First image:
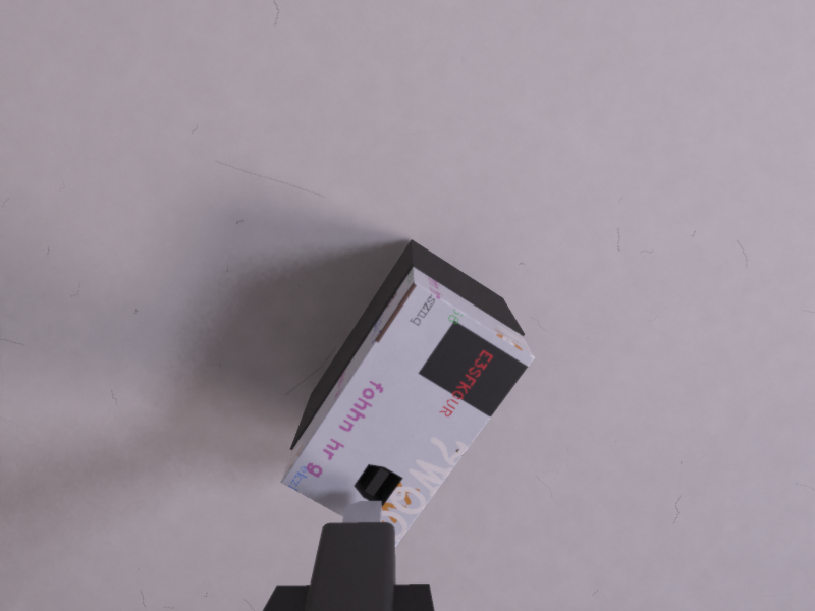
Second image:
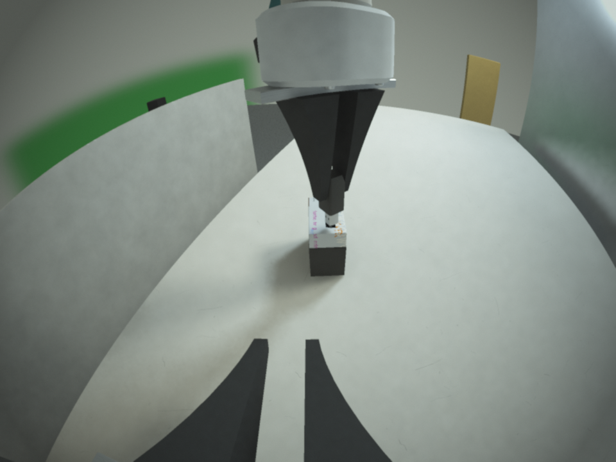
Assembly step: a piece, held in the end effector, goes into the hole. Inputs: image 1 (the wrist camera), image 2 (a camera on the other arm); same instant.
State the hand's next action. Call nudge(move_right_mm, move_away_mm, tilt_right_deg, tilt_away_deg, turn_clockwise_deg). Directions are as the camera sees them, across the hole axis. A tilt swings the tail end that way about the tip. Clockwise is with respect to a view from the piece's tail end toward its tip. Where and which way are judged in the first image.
nudge(1.9, -4.3, 0, 0, 33)
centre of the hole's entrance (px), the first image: (376, 484)
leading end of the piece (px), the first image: (363, 518)
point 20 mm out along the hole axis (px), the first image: (371, 543)
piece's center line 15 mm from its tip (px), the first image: (358, 566)
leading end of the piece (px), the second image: (331, 222)
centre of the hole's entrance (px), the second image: (330, 224)
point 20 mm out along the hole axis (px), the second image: (330, 203)
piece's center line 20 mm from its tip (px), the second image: (331, 199)
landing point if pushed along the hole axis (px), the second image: (331, 228)
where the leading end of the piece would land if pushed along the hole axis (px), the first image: (365, 501)
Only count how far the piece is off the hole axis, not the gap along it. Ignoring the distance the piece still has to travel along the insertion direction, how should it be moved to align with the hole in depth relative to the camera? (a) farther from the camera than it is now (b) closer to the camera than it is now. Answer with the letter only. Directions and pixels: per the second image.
a
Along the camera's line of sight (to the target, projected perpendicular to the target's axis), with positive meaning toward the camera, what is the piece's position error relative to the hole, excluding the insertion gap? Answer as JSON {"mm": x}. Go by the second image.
{"mm": 5}
